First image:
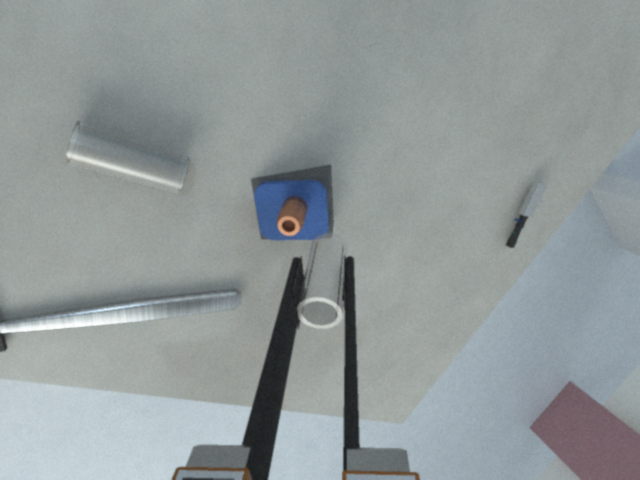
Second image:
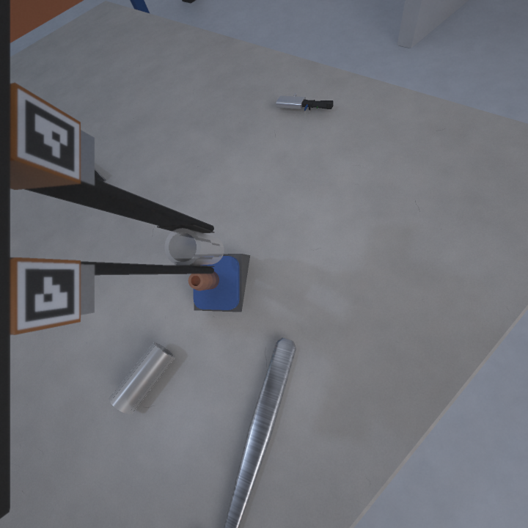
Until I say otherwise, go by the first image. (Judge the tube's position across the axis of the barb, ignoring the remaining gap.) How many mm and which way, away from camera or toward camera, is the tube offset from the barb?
6.4 mm away from the camera.
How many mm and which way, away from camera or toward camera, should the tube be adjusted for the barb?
6.4 mm toward the camera.
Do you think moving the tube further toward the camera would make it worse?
No
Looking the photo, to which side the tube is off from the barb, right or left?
Right
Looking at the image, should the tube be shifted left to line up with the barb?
Yes
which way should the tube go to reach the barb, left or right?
left
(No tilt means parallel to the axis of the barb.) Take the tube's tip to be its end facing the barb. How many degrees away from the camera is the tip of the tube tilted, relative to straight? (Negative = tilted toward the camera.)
-7.4°
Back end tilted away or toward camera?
away
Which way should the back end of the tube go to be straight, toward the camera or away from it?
Toward the camera, by 7.4°.
